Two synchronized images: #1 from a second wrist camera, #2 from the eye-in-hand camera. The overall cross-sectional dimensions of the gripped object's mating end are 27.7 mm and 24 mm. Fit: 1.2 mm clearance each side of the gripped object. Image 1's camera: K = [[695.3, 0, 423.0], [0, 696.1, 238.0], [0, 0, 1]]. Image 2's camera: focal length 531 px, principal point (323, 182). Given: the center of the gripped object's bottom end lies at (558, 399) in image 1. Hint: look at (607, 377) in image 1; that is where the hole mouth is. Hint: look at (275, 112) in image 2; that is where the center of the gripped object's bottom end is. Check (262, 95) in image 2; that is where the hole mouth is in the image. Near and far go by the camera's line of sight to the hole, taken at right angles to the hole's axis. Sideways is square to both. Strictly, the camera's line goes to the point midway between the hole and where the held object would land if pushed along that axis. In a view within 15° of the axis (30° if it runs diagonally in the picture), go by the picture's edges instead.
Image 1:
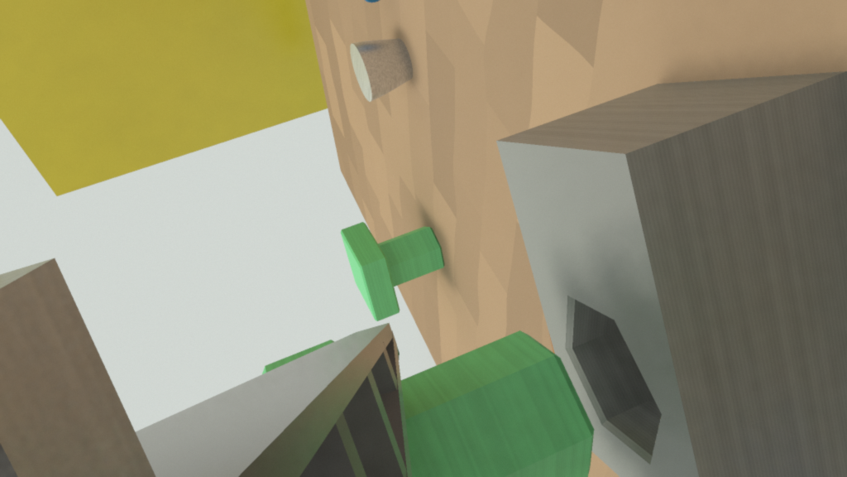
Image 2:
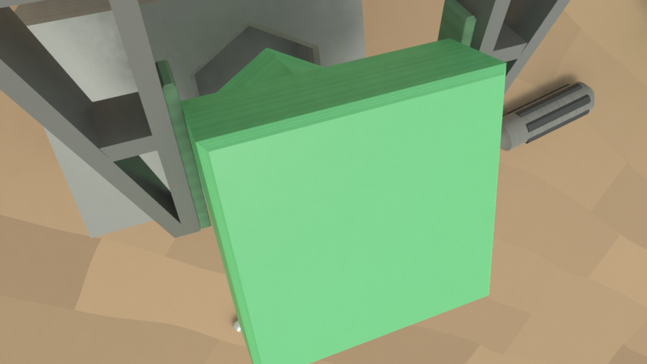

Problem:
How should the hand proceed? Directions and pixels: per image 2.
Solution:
It's lined up and straight, so slide it straight in.
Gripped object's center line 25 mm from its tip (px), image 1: (431, 456)
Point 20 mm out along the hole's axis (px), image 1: (509, 421)
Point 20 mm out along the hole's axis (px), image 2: (289, 130)
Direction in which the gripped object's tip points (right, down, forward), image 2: [-0.35, -0.46, 0.82]
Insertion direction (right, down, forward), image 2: [-0.35, -0.46, 0.82]
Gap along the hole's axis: 10.1 mm
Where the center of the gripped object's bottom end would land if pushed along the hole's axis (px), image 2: (263, 96)
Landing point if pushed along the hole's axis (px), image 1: (607, 377)
